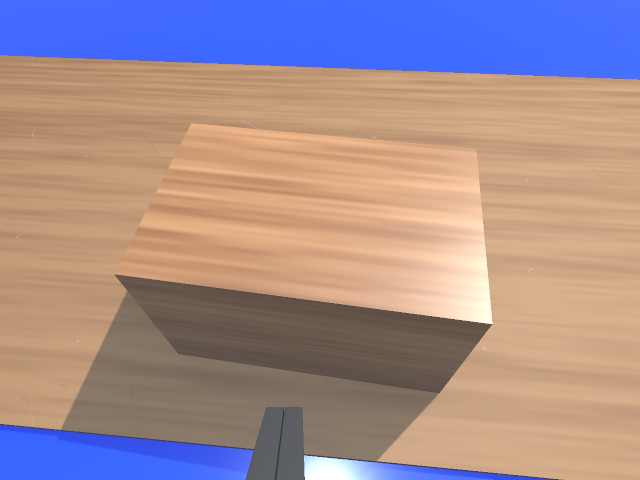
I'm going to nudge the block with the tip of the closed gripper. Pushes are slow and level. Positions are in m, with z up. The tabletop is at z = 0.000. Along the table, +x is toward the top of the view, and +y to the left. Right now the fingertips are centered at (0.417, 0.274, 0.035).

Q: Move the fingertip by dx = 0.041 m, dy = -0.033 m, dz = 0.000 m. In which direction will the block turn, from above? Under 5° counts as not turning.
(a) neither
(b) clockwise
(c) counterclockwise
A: c

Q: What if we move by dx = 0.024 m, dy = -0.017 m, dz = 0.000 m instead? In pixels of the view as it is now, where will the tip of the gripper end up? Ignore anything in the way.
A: (352, 343)

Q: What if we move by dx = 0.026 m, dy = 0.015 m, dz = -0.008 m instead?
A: (240, 349)

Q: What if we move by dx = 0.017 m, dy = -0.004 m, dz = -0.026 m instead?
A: (307, 396)

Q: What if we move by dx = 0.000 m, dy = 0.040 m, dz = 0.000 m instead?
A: (124, 438)
